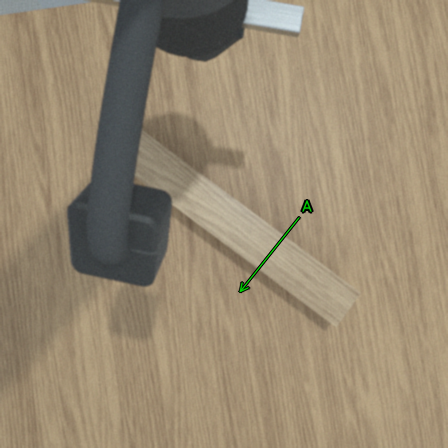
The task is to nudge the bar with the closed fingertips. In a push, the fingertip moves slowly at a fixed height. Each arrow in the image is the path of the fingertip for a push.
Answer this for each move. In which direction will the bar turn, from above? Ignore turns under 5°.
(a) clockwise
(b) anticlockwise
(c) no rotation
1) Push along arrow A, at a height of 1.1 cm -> a
